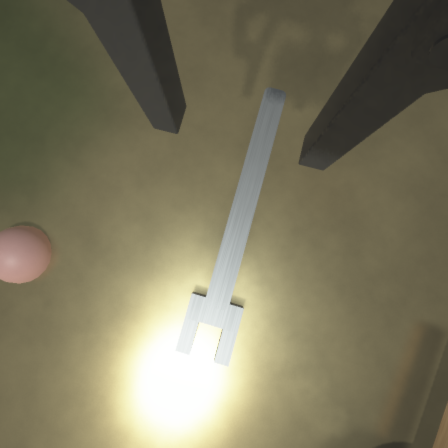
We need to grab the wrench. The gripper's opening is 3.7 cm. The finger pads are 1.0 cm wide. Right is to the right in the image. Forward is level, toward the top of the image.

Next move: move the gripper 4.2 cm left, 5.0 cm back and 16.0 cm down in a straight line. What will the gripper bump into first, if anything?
Nothing
